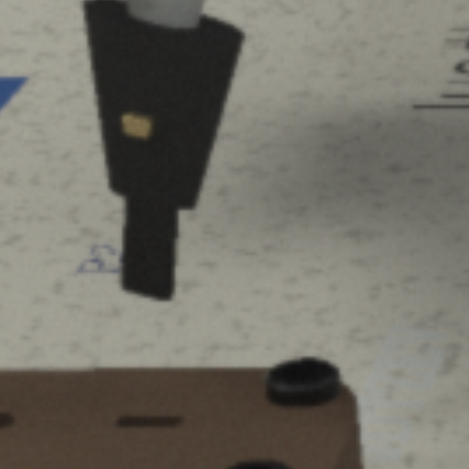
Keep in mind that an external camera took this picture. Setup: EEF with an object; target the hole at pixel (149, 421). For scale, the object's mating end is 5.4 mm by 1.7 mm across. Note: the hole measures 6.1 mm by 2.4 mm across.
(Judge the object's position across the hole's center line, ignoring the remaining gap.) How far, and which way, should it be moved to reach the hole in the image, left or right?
1.1 mm left
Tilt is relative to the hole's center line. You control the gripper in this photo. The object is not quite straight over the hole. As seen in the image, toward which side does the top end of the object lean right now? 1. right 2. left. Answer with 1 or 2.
1
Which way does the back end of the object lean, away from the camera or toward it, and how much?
Toward the camera, 3 degrees.
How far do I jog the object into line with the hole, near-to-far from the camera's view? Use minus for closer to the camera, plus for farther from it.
-10.9 mm
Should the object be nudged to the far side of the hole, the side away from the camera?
No
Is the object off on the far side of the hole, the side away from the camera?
Yes
